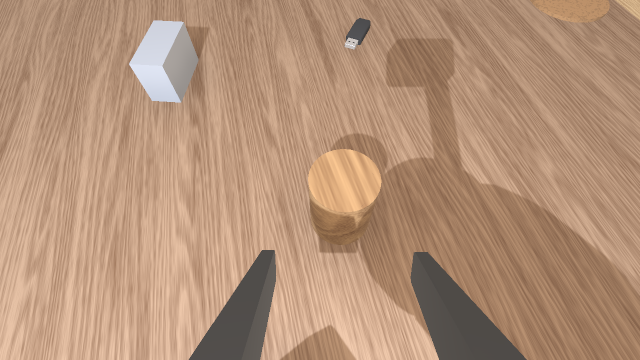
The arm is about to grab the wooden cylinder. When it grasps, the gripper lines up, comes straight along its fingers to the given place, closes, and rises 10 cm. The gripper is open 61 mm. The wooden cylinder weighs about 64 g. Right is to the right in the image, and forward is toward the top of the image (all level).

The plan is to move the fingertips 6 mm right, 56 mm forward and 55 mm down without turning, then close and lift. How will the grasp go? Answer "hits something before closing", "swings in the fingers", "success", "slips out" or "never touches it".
success

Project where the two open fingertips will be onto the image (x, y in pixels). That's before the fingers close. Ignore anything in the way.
(299, 204) and (389, 205)

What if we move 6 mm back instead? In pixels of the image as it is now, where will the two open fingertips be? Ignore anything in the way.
(274, 278) and (414, 279)

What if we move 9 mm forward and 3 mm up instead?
(275, 242) and (410, 243)

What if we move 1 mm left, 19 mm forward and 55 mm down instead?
(286, 257) and (383, 258)

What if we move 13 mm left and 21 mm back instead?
(240, 313) and (387, 315)
